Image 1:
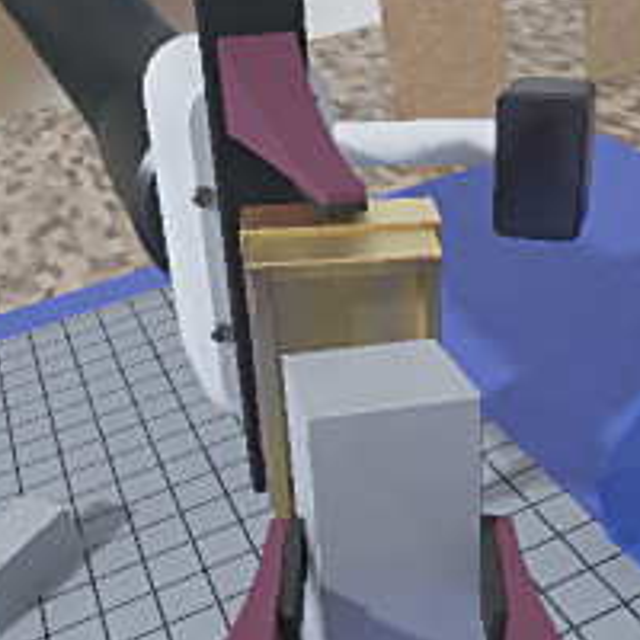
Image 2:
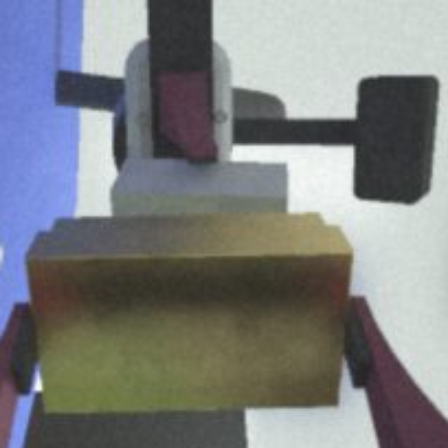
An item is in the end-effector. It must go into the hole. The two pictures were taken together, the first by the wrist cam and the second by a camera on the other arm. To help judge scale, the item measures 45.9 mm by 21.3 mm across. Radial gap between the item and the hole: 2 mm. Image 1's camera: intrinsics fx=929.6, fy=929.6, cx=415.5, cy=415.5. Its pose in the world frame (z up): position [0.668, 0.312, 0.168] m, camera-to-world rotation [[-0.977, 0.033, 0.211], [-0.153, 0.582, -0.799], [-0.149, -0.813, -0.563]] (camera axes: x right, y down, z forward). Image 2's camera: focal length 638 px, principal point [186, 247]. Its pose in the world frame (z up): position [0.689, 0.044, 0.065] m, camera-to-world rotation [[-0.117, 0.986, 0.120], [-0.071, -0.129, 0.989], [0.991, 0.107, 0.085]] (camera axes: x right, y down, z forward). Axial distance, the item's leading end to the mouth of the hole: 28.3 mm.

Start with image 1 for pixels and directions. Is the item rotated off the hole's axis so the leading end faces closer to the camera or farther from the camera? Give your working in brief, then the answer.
Leading end at [367, 492]
20 mm back along its center line: [399, 564]
If it were straight, that would be at [381, 583]
The difference has a component of 14.2 px closer to the camera
At about 5.83 px/mm, that's 14.2 / 5.83 = 2.4 mm
Its rear end leans asin(2.4 / 20) = 7° that way, so its leading end points farther from the camera
So: farther

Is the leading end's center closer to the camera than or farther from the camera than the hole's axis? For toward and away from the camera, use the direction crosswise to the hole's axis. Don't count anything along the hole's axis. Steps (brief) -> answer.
Image 1: leading end at [367, 492], hole at [353, 408]
Image 2: leading end at [198, 230], hole at [189, 279]
Let g be the gap along the axis, d the offset away from image 1's camera, and s the offset to the right in image 1
s ≈ 0.2 mm
In image 1 it looks 12.6 mm out along the axis: 0.52 g + 0.85 d = 12.6
In image 2 it looks 2.6 mm across the axis (right is positive): -1.0 d + 0.09 s = 2.6
Solving: g = 28.5 mm, d = -2.6 mm
So: closer
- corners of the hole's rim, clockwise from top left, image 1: [268, 280], [425, 272], [424, 515], [291, 526]
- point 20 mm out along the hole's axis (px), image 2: [188, 243]
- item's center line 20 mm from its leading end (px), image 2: [205, 196]
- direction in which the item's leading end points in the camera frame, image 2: [-0.13, 0.51, -0.85]
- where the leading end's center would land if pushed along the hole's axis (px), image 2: [200, 279]
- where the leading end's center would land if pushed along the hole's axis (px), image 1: [353, 396]

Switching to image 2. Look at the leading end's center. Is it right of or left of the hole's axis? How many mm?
right, 2.6 mm

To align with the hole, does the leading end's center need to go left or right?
left
